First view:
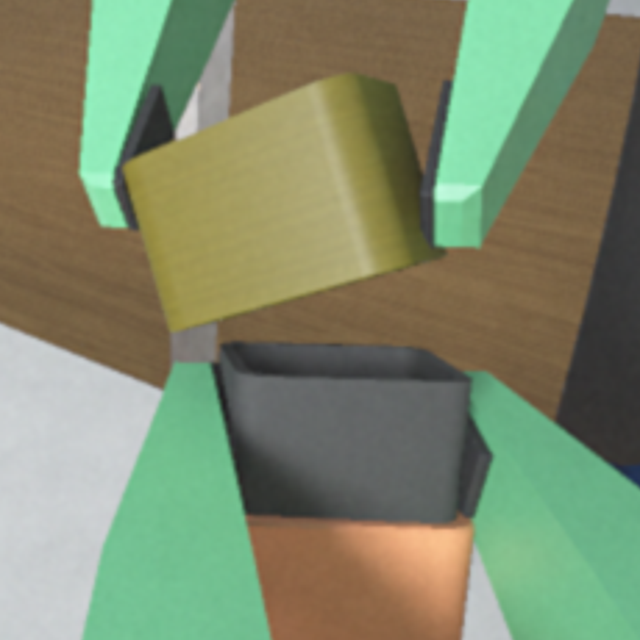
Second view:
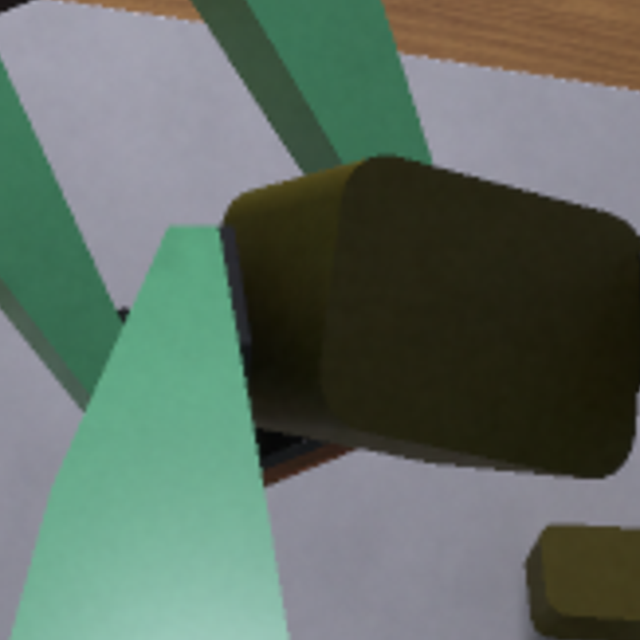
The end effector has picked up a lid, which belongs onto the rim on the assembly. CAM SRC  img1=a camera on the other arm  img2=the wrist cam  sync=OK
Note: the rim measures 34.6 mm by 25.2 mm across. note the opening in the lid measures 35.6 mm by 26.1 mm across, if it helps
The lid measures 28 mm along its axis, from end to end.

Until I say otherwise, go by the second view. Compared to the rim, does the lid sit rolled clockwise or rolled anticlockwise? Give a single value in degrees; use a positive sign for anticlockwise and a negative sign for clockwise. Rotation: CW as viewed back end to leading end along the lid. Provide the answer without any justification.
-32

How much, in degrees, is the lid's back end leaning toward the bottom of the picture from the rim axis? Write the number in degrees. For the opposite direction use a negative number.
6

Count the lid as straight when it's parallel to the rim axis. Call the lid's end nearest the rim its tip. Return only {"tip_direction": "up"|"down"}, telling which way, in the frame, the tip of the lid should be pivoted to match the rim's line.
{"tip_direction": "down"}

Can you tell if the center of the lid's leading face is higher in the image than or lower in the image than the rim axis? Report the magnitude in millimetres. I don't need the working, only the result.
higher, 2 mm

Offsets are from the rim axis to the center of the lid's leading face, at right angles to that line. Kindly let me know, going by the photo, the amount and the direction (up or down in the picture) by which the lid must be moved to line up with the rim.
Down, 2 mm

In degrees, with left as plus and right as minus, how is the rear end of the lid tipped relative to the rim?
-21°

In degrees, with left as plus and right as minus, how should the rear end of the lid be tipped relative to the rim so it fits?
+21°

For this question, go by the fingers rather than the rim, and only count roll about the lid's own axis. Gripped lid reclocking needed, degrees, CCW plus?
+9°

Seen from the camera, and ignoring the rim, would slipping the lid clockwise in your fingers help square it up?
No

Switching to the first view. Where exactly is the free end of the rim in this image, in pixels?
(337, 360)

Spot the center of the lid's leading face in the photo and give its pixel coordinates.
(306, 295)

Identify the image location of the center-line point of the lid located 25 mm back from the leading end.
(262, 144)

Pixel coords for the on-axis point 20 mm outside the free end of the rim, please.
(347, 234)

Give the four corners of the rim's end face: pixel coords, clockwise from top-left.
(216, 340), (422, 346), (480, 383), (238, 376)

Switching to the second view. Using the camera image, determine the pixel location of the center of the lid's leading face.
(348, 326)

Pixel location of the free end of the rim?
(296, 351)

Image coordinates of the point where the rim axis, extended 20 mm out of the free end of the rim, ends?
(321, 330)

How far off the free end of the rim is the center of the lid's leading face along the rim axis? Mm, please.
10 mm

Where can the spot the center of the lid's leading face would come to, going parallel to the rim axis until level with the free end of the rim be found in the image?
(334, 337)

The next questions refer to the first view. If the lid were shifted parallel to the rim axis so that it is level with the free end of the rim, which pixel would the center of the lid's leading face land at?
(302, 358)

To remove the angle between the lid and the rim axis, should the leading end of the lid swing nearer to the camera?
no

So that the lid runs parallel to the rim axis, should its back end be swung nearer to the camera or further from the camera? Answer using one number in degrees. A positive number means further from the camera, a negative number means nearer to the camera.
-9
